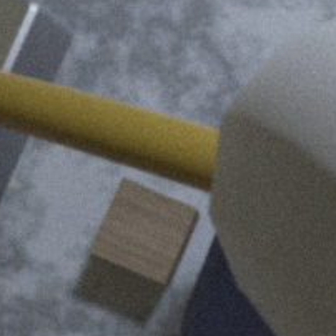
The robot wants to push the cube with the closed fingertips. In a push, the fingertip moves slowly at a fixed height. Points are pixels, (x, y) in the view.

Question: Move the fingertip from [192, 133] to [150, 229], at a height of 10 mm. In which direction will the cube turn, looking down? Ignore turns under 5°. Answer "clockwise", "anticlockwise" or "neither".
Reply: neither
